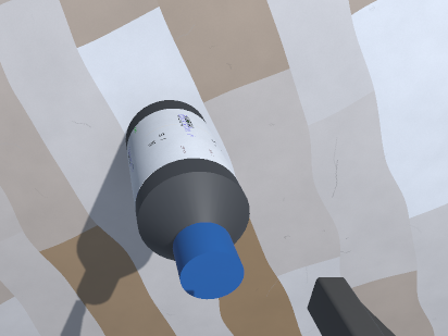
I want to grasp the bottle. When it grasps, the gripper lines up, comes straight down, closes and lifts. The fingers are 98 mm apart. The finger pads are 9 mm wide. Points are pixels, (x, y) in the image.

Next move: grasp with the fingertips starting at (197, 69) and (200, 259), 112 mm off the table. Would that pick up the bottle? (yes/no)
no
